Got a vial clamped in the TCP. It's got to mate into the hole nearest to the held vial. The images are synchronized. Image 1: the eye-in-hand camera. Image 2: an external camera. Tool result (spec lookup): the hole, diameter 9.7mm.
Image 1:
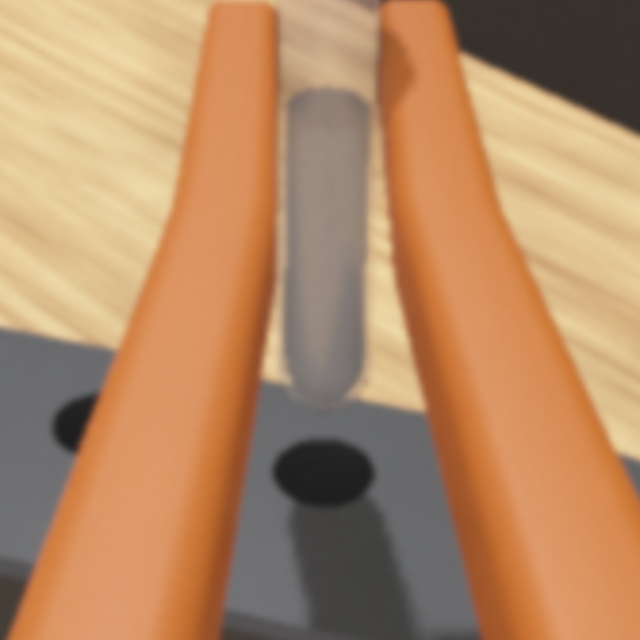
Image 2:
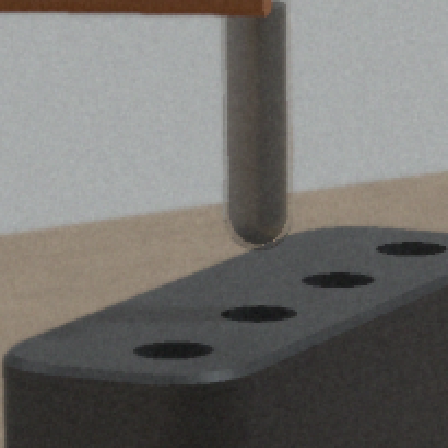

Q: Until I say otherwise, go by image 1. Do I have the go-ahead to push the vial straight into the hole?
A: Yes. It's lined up and straight, so guide it straight in.
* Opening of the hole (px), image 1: [323, 472]
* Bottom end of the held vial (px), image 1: [324, 400]
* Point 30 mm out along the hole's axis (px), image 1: [326, 200]
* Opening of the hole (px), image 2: [259, 313]
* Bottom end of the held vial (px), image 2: [258, 249]
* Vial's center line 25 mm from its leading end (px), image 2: [256, 52]
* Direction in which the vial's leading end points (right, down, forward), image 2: [-0.02, 0.98, 0.19]
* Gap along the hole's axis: 8.2 mm
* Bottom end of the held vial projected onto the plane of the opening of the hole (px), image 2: [259, 313]
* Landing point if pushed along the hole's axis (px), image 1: [323, 471]
